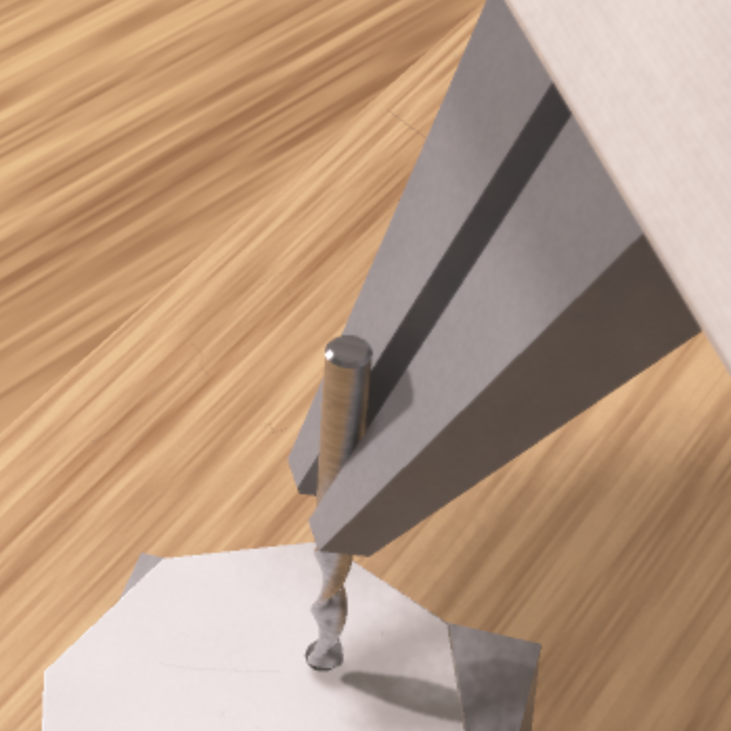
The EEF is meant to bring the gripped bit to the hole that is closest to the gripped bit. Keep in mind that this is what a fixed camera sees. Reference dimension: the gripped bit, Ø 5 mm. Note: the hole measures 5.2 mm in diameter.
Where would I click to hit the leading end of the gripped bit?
(324, 661)
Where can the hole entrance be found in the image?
(323, 655)
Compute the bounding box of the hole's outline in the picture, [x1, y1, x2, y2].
[305, 638, 342, 671]
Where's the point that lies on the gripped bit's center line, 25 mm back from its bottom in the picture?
(333, 553)
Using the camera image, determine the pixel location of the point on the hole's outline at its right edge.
(342, 652)
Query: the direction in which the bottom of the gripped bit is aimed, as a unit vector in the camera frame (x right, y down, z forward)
[-0.11, 0.64, 0.76]
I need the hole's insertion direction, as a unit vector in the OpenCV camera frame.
[-0.01, 0.60, 0.80]
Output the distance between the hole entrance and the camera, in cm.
20.0 cm
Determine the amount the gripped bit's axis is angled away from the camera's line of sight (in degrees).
32
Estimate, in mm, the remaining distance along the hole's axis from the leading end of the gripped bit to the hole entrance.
2.3 mm
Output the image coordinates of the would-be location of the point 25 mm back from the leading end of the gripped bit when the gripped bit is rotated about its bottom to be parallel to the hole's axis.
(311, 560)
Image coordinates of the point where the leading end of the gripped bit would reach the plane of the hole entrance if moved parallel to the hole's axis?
(325, 669)
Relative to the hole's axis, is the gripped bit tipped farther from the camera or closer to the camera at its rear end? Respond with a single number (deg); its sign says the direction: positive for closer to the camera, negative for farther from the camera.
-2
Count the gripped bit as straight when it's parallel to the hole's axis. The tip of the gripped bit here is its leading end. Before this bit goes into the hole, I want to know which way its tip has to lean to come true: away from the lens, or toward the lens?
Away from the lens
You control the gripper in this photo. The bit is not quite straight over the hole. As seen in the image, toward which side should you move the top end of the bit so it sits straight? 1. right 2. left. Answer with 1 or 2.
2
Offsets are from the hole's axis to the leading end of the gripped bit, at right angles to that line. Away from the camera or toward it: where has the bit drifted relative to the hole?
Toward it
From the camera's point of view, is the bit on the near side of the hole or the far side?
The near side.
